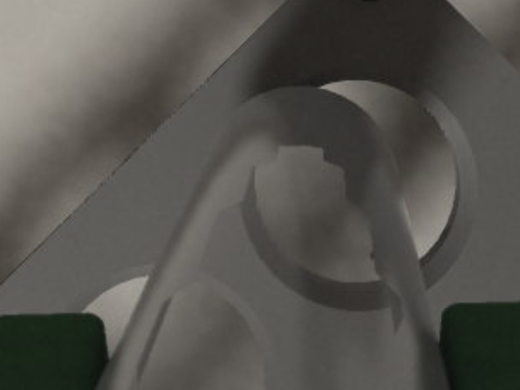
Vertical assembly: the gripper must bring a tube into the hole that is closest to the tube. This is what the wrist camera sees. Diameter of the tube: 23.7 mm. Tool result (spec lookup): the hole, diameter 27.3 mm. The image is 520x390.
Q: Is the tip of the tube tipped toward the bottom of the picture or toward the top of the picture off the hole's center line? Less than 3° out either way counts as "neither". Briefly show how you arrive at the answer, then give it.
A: Tip at (301, 180)
50 mm back along its center line: (279, 383)
If it were straight, that would be at (317, 333)
The difference has a component of 51.1 px toward the bottom of the picture
At about 14.31 px/mm, that's 51.1 / 14.31 = 3.6 mm
Its back end leans asin(3.6 / 50) = 4° that way, so its tip points toward the top of the picture
Answer: Up

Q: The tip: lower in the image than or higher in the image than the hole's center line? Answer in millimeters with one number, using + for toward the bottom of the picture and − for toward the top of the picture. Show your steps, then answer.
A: Tip at (301, 180), hole at (358, 187)
Gap along the axis ≈ 7.7 mm
Pushed straight in, it lands at (299, 167)
Its miss has a component of 20.0 px toward the top of the picture
Scale that way ≈ 7.83 px/mm
Offset = 20.0 / 7.83 = 2.6 mm
Answer: -2.6

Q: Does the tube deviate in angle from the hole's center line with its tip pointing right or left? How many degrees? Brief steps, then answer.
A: Tip at (301, 180)
50 mm back along its center line: (279, 383)
If it were straight, that would be at (317, 333)
The difference has a component of 37.8 px left
At about 13.79 px/mm, that's 37.8 / 13.79 = 2.7 mm
Its back end leans asin(2.7 / 50) = 3° that way, so its tip points right
Answer: 3° right
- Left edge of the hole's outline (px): (253, 187)
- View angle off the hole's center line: 13°
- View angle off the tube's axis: 16°
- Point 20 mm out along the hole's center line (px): (373, 229)
